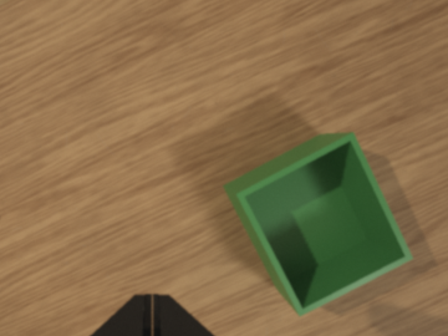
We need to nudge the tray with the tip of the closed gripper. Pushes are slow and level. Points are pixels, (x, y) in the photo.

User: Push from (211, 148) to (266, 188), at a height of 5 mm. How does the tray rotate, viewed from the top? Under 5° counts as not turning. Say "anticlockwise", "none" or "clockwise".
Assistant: none
